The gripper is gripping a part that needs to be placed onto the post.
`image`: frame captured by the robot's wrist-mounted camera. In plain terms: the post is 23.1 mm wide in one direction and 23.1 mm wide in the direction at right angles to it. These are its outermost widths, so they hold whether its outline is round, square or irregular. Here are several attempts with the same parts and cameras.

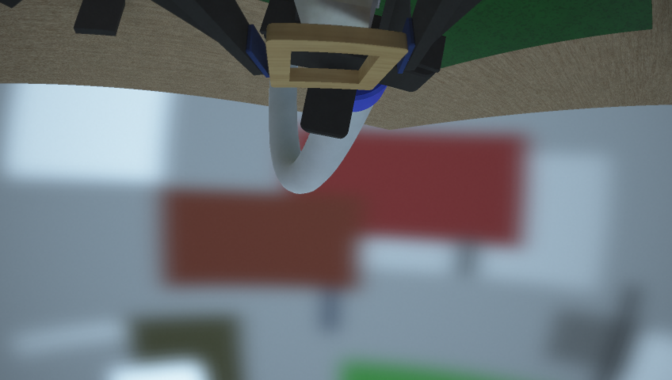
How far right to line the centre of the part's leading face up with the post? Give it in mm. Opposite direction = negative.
-2.2
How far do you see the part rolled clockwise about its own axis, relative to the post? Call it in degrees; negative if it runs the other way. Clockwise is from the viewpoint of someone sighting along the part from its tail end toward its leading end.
+12
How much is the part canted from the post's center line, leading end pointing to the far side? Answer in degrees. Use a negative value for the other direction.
+3
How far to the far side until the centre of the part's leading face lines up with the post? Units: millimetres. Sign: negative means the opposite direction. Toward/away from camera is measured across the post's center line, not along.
-13.3

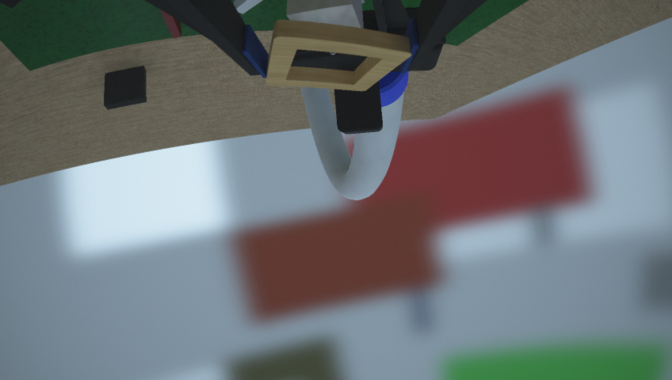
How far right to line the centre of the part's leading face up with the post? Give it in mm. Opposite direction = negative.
-0.7
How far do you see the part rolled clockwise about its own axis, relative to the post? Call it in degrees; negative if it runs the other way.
+31
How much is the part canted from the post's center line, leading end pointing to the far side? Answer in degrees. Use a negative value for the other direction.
0
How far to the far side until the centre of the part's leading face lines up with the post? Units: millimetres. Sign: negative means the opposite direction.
+0.4

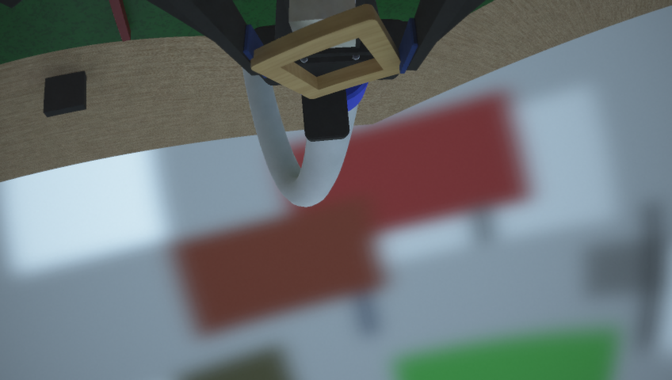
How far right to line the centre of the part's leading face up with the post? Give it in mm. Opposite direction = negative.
-2.6
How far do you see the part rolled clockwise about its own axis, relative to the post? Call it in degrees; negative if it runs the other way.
-21
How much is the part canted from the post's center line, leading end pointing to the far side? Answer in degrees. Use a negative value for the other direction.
+3
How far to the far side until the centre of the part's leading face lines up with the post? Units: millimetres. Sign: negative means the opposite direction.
+3.1

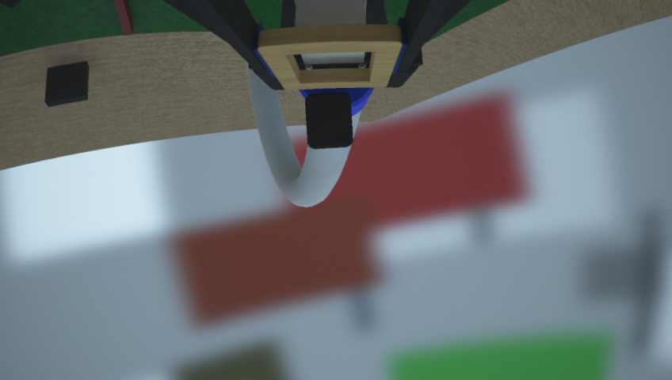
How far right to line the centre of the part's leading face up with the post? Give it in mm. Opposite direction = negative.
0.0
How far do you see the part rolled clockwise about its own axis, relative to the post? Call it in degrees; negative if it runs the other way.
0
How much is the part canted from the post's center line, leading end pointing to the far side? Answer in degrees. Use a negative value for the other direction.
0
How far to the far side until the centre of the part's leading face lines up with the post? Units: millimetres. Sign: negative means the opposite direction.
0.0

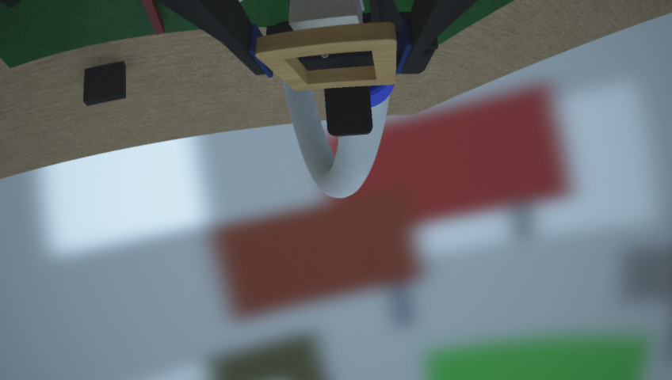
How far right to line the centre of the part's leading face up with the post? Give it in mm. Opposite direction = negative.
-1.8
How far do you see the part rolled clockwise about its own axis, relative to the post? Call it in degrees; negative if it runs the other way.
0
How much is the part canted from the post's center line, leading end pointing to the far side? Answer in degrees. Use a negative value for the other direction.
0
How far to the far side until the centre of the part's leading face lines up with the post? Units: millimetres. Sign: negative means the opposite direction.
+0.4

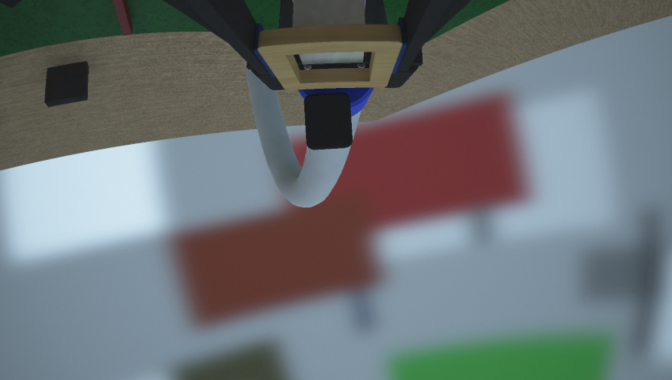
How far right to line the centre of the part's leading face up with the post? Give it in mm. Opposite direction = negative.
-0.5
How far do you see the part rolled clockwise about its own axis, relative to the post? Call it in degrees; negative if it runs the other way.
0
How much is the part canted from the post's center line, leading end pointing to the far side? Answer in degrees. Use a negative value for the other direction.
0
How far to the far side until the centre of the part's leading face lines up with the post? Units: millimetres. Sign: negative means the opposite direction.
-2.2

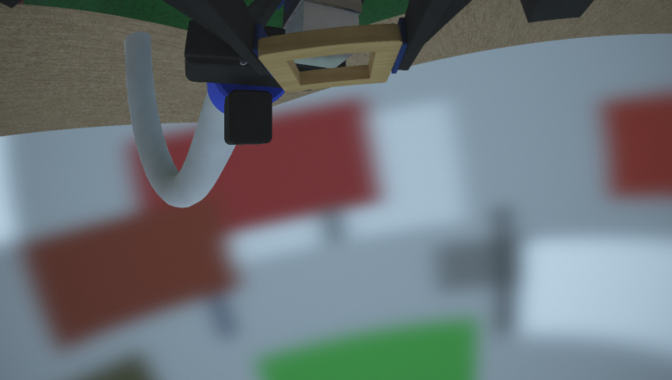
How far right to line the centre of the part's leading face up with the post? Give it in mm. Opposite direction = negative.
-4.3
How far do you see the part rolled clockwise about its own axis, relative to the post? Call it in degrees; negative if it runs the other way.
-29
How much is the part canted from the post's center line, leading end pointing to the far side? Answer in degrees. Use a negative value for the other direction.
-2
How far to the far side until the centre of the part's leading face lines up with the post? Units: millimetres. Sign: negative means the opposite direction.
+12.4

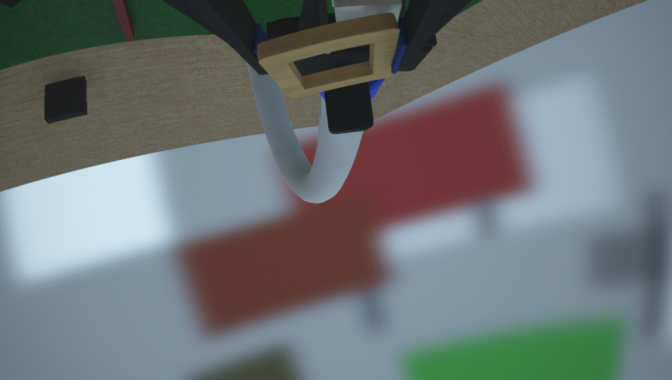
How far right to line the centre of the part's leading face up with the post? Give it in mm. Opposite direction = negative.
+14.0
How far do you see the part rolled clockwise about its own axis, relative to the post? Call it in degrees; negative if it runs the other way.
-2
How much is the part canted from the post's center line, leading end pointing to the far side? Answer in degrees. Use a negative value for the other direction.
0
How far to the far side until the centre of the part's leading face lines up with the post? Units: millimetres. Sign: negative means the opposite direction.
+2.0
